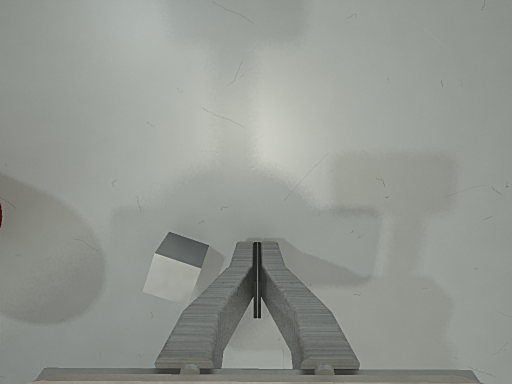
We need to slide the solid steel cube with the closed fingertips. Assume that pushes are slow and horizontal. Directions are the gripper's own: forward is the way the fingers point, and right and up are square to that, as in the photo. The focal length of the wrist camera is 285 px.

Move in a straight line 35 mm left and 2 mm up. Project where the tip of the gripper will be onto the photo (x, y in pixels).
(184, 254)

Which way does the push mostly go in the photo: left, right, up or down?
left

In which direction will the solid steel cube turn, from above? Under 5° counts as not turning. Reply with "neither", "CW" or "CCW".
CCW

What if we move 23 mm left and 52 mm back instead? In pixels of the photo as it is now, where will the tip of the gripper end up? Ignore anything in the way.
(183, 361)
